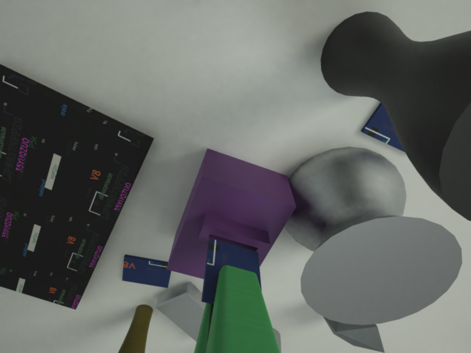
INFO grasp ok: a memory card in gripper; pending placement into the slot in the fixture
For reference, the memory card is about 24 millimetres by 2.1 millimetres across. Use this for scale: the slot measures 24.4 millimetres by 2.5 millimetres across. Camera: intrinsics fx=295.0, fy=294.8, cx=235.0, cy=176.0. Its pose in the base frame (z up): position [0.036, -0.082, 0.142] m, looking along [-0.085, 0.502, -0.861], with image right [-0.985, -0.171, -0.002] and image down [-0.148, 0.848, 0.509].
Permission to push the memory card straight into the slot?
Yes. It's lined up and straight, so guide it straight in.
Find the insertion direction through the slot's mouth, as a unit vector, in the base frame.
[0.00, 0.00, -1.00]
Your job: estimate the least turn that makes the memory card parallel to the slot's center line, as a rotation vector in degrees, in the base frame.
[0, 0, 0]
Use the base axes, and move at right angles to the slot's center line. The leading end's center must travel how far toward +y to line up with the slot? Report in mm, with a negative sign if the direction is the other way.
+0.1
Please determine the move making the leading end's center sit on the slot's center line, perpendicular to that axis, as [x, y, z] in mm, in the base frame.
[0.1, 0.1, 0.0]
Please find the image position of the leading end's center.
(233, 246)
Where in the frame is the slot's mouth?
(233, 242)
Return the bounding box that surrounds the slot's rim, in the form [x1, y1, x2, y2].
[208, 234, 258, 251]
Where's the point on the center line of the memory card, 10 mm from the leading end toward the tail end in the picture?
(233, 262)
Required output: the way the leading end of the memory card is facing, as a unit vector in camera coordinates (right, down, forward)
[0.00, -0.50, 0.86]
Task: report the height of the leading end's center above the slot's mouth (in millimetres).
2.5 mm
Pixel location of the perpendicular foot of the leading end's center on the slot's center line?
(233, 246)
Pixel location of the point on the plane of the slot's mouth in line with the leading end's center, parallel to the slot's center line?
(233, 242)
